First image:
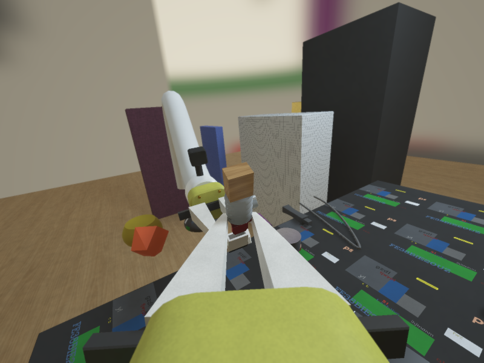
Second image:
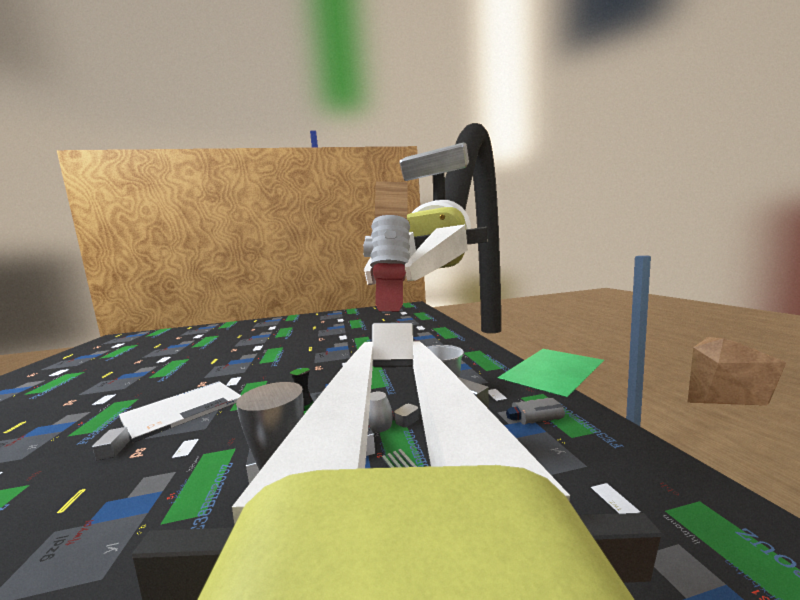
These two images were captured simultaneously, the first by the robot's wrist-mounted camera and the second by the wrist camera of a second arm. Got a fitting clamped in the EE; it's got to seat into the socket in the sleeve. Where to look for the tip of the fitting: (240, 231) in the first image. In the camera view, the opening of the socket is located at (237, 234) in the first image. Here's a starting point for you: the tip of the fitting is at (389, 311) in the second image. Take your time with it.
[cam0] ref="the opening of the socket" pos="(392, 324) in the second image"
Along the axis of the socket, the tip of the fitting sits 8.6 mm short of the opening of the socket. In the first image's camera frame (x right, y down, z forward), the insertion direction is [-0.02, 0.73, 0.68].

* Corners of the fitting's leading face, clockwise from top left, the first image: (234, 233), (244, 229), (245, 230), (235, 234)
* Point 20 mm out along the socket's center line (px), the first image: (237, 223)
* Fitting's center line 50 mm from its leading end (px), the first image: (238, 199)
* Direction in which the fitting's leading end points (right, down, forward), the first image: [0.01, 0.73, 0.68]
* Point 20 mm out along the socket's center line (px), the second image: (392, 291)
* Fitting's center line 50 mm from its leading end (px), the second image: (390, 233)
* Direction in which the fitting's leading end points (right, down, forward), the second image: [-0.01, 0.97, -0.22]
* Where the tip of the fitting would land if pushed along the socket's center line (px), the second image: (389, 325)
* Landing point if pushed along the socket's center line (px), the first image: (239, 236)

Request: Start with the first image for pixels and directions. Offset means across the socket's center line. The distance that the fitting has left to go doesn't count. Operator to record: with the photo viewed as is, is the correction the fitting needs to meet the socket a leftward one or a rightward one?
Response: Leftward

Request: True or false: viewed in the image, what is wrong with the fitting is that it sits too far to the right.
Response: True

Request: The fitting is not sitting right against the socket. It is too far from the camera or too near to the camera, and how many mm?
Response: Too near to the camera, by 2.2 mm.

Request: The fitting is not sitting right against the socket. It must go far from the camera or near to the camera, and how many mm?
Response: Far from the camera, by 2.2 mm.

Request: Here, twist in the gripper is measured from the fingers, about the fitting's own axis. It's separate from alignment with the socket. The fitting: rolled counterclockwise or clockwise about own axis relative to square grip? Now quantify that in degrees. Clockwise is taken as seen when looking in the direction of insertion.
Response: Counterclockwise, 19.7°

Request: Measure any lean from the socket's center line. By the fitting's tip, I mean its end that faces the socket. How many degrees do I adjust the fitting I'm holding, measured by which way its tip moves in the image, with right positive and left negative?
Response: -2.0°

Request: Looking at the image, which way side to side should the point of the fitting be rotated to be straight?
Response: Left

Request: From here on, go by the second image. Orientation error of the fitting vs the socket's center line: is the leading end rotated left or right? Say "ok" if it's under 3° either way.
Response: ok

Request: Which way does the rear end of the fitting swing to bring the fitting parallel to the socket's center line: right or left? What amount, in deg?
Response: Left, 1.7°
